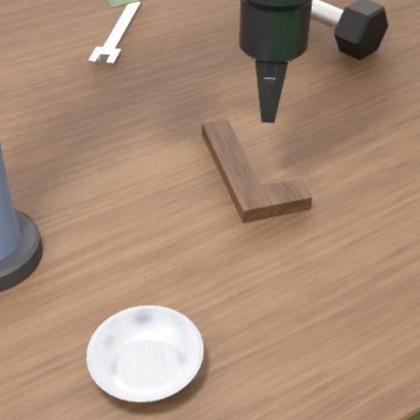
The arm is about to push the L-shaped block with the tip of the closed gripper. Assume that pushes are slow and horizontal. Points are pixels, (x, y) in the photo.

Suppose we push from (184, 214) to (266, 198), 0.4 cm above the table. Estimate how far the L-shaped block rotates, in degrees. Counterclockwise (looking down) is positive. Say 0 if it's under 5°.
24
